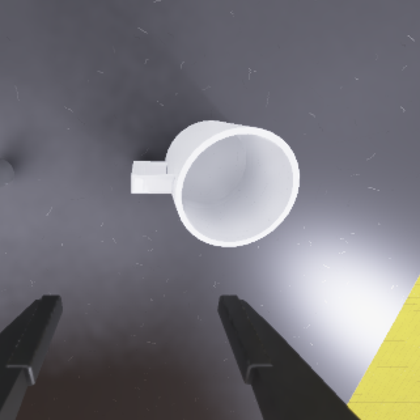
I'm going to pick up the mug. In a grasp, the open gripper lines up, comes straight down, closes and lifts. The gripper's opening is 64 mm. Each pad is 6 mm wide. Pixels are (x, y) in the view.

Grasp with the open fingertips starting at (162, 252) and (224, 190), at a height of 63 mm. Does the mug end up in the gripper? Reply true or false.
true
